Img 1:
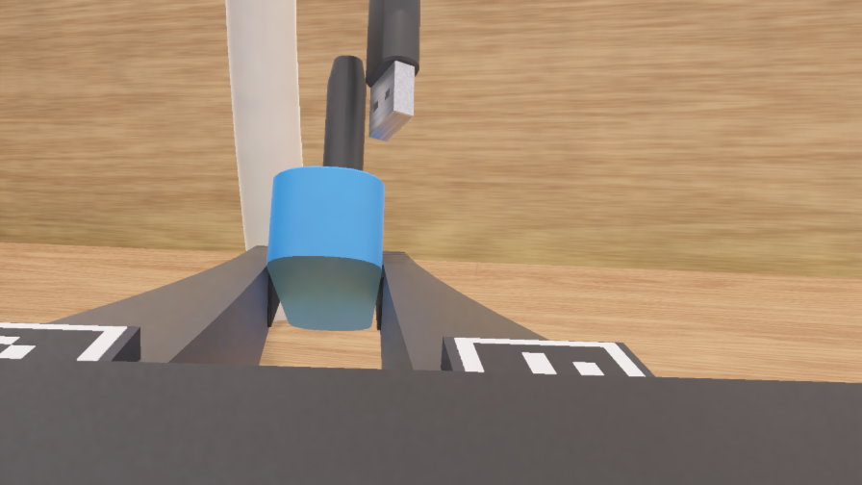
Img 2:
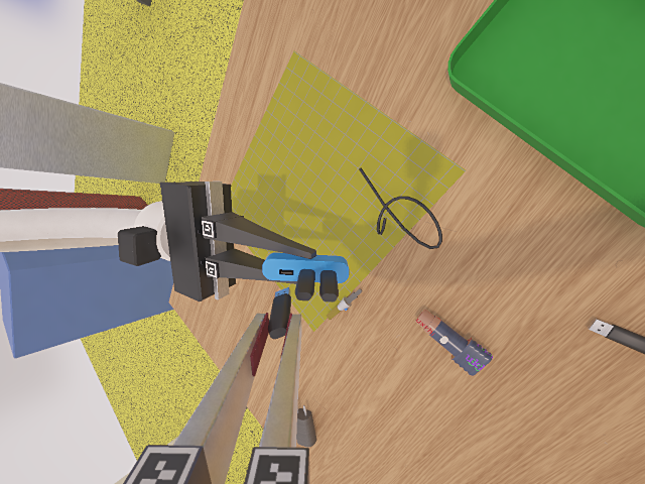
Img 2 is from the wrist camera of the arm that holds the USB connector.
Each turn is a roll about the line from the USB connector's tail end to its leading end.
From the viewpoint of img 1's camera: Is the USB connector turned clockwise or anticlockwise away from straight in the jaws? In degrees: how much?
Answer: 21 degrees clockwise
